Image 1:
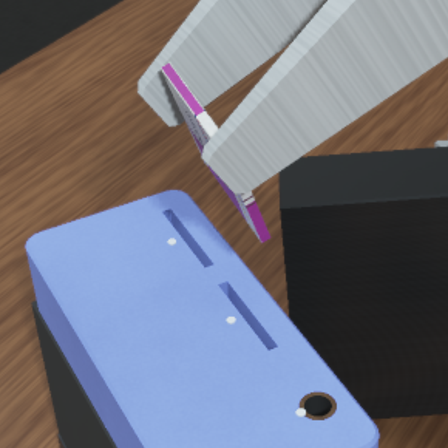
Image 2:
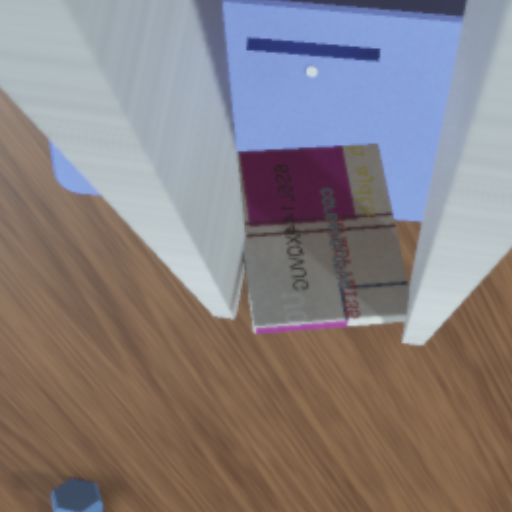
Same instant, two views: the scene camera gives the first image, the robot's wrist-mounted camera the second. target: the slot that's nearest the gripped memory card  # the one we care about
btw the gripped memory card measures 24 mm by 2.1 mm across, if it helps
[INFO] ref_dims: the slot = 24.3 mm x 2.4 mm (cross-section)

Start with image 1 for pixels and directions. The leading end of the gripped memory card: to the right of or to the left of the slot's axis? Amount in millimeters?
left, 1.1 mm
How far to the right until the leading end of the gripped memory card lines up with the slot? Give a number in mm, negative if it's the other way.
+1.1
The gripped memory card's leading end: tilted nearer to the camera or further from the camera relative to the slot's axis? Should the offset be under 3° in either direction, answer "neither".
further
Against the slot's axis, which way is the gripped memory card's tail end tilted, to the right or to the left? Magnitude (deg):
left, 12.1°
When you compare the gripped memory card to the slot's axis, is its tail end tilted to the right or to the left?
left
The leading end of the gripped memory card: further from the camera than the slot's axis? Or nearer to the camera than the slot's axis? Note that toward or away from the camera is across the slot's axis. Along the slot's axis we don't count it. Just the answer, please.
nearer
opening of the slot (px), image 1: [247, 314]
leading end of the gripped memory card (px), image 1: [237, 199]
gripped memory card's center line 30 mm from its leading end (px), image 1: [198, 113]
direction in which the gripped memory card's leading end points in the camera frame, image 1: [0.18, 0.47, 0.87]
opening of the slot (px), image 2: [313, 49]
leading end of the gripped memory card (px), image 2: [304, 151]
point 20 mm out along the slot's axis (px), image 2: [307, 104]
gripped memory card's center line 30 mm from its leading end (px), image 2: [332, 312]
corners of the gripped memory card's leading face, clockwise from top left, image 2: [229, 150], [378, 142], [376, 151], [229, 159]
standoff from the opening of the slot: 32.8 mm
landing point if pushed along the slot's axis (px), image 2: [313, 56]
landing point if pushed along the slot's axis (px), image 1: [242, 317]
